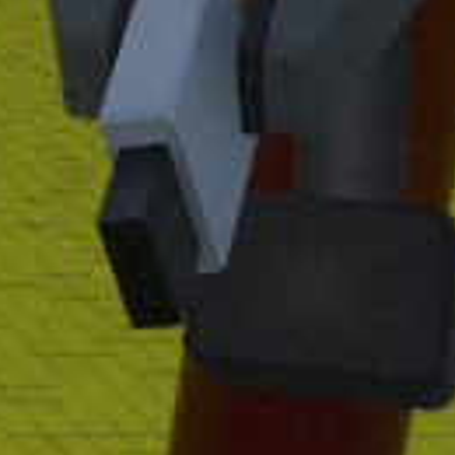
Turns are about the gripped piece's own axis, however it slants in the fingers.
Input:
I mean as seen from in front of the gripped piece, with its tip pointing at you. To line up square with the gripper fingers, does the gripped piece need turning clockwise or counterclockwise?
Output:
Clockwise

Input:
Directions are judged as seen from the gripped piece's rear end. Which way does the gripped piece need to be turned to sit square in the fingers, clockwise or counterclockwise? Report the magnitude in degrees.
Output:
Counterclockwise, 13 deg
